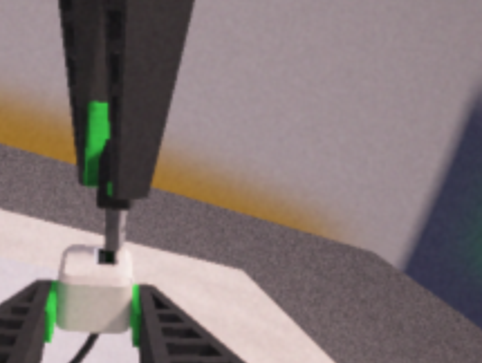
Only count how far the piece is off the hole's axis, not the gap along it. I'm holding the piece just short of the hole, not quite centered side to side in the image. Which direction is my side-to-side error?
Rightward.
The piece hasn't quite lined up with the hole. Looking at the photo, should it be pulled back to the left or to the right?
It should be pulled back to the left.
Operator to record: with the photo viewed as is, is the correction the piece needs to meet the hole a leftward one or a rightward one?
Leftward
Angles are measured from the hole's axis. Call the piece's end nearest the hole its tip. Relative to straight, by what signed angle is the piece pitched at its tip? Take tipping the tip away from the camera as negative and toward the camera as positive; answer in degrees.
+11°
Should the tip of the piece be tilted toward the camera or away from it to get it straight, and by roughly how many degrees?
Away from the camera, 11°
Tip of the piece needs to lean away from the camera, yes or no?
Yes
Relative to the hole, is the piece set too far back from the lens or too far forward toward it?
Too far back from the lens, 4 mm.
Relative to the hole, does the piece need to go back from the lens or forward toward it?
Forward toward the lens, 4 mm.
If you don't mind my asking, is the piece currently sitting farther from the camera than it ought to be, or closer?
farther
